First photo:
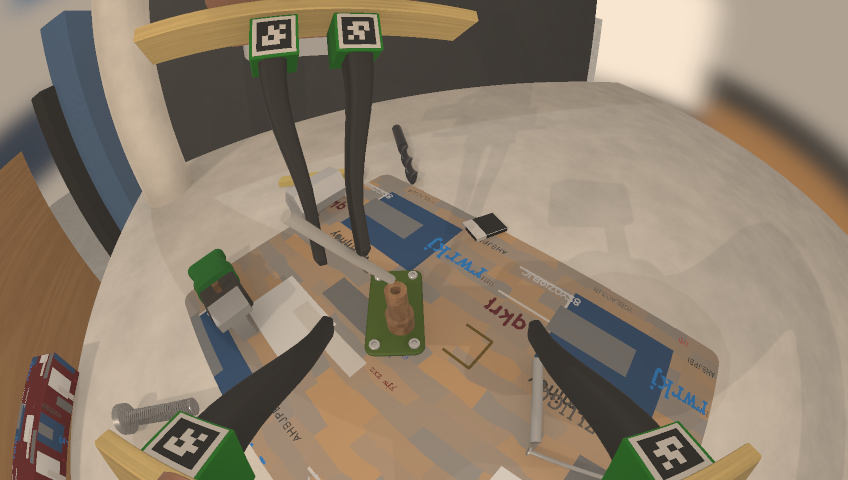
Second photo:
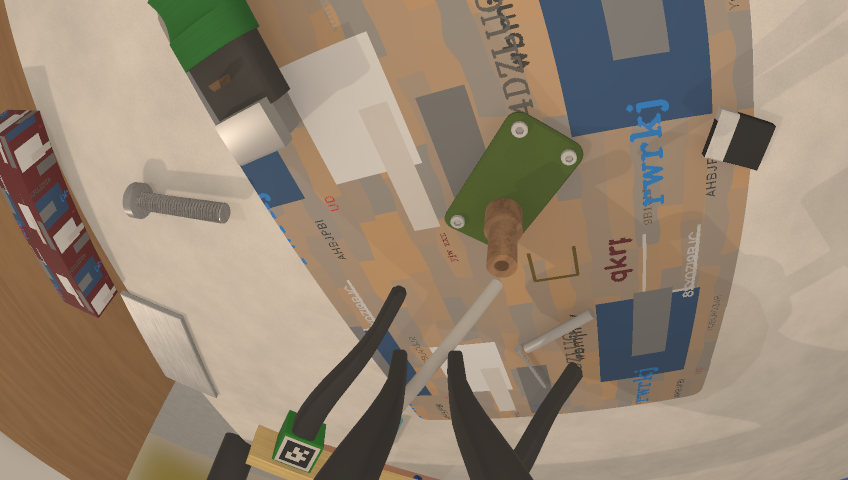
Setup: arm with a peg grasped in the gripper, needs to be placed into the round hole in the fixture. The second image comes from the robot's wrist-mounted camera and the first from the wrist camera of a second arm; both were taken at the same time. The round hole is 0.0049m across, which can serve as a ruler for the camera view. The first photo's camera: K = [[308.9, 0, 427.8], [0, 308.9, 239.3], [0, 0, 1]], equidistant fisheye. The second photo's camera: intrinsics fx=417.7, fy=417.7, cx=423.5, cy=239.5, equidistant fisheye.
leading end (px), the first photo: [391, 279]
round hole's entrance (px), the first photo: [395, 289]
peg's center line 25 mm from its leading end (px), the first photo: [360, 261]
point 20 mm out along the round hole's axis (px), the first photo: [390, 260]
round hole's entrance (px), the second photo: [501, 266]
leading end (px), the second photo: [497, 283]
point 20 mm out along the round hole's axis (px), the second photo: [499, 312]
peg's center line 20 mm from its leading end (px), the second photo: [461, 329]
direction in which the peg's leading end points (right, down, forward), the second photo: [0.62, -0.64, 0.46]
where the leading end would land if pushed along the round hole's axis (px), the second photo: [498, 266]
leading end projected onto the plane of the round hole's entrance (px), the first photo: [393, 290]
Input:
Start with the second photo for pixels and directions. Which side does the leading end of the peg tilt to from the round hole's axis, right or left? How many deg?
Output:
right, 29°
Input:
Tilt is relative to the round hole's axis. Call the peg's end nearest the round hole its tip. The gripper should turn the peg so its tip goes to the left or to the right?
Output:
So the tip goes to the left.
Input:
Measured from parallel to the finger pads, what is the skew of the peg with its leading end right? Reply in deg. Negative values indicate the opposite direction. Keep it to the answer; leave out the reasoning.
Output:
37
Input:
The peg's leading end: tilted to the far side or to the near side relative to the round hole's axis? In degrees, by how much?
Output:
near side, 9°
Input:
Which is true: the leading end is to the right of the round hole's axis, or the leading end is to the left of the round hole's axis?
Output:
left
